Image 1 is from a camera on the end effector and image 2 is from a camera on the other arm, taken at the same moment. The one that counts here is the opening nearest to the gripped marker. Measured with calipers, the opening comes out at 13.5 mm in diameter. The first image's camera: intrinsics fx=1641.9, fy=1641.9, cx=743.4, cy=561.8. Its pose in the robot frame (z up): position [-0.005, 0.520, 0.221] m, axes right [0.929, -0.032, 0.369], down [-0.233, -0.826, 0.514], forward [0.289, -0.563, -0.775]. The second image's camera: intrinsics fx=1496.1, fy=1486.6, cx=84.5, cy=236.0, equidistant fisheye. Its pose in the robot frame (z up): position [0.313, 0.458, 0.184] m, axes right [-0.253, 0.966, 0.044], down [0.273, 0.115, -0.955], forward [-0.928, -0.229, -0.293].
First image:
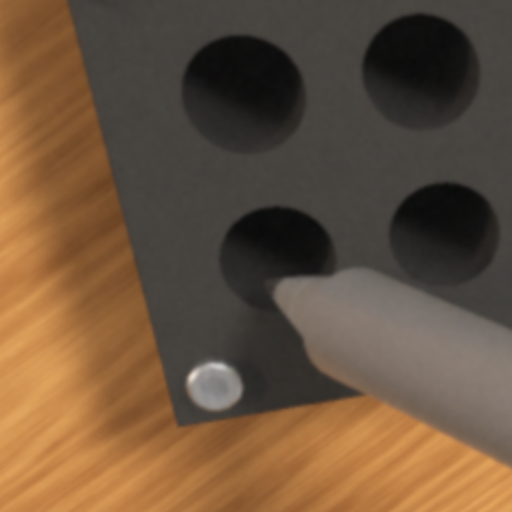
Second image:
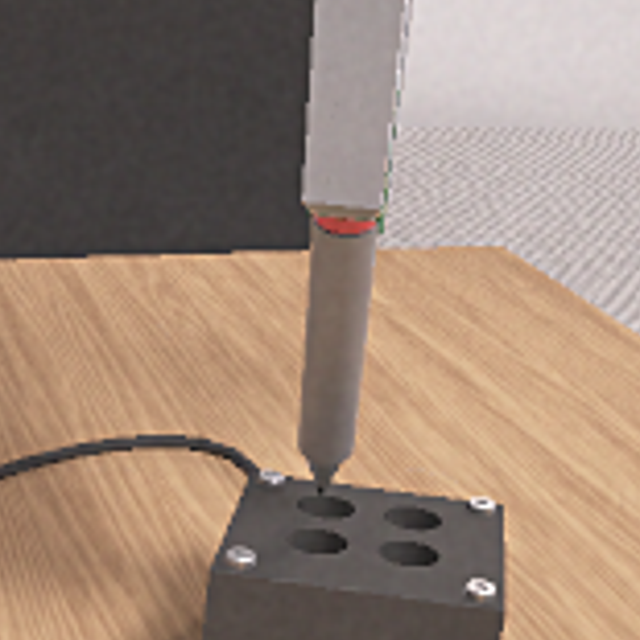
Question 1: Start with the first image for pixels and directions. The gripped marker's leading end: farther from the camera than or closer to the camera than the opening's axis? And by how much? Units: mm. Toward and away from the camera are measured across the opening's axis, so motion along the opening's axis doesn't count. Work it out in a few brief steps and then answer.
The first image: leading end at (269, 284), opening at (278, 260)
The second image: leading end at (321, 492), opening at (326, 506)
Let g be the gap along the axis, d the offset away from the first image's camera, and s the offset to the right in the first image
s ≈ -1.6 mm
In the first image it looks 2.5 mm out along the axis: 0.38 g + 0.92 d + 0.01 s = 2.5
In the second image it looks 3.1 mm out along the axis: 0.92 g + 0.03 d - 0.38 s = 3.1
Solving: g = 2.7 mm, d = 1.6 mm
Final answer: 1.6 mm farther
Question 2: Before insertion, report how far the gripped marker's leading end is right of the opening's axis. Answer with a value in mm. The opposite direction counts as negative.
-1.6
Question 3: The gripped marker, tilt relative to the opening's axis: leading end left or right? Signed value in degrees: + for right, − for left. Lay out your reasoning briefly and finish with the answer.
Leading end at (269, 284)
30 mm back along its center line: (423, 357)
If it were straight, that would be at (289, 398)
The difference has a component of 139.8 px right
At about 9.72 px/mm, that's 139.8 / 9.72 = 14.4 mm
Its back end leans asin(14.4 / 30) = 29° that way, so its leading end points left
Final answer: -29
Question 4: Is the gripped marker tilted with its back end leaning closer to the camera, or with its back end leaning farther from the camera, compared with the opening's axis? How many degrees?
1° closer
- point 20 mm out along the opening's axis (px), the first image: (292, 330)
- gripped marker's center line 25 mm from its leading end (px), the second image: (328, 419)
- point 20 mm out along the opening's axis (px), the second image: (336, 424)
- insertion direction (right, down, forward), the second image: [-0.06, 0.97, 0.22]
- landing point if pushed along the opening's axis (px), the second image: (319, 503)
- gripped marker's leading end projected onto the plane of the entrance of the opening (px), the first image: (267, 275)
